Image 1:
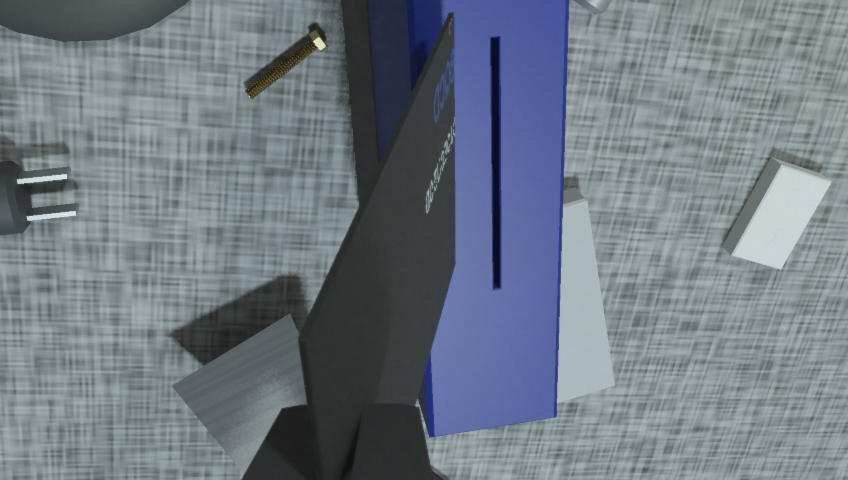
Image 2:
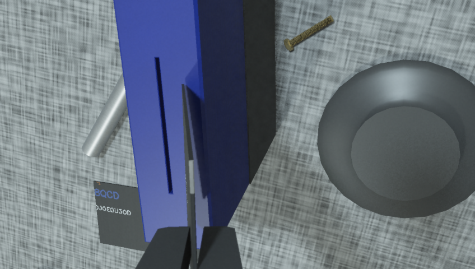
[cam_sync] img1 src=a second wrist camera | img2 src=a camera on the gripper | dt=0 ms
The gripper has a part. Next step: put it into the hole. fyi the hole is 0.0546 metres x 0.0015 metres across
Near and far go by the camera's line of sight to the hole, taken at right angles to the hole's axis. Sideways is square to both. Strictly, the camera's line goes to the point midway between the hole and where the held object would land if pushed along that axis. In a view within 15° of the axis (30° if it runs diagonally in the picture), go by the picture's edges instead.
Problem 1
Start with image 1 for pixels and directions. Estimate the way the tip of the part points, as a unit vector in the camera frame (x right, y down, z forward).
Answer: [0.20, -0.57, 0.80]
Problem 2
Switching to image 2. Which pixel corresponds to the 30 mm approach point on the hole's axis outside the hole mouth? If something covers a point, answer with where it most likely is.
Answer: [127, 164]
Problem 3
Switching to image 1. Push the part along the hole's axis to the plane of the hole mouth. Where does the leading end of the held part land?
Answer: [447, 139]
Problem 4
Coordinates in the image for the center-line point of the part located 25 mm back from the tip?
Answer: [427, 221]
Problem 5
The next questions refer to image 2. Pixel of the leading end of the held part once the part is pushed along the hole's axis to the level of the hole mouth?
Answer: [190, 151]
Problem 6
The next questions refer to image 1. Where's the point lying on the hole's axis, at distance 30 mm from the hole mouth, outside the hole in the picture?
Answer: [541, 239]
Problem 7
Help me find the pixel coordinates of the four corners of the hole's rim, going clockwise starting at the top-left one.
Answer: [491, 42], [499, 41], [500, 285], [493, 286]
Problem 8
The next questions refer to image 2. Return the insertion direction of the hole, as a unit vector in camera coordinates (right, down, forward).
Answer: [0.26, -0.38, 0.89]
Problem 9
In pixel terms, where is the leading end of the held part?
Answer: [185, 157]
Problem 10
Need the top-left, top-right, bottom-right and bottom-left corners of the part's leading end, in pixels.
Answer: [181, 87], [184, 87], [189, 221], [187, 221]
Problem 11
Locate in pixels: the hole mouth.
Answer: [164, 129]
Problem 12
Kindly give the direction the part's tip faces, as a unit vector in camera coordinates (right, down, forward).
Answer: [-0.12, -0.26, 0.96]
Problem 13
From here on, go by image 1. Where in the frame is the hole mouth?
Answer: [496, 172]
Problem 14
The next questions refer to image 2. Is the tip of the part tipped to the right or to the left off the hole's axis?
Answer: Left
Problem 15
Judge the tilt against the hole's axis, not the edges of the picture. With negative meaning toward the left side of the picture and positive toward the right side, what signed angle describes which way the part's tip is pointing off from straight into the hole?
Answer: -11°
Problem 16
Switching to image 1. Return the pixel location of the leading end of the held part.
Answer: [452, 148]
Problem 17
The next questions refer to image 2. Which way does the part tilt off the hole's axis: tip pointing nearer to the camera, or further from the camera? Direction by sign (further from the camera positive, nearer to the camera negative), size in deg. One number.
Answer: 21
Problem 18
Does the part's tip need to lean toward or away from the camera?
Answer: It needs to lean toward the camera.
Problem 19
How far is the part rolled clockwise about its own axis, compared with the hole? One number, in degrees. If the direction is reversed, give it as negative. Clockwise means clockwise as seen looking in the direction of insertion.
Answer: 1
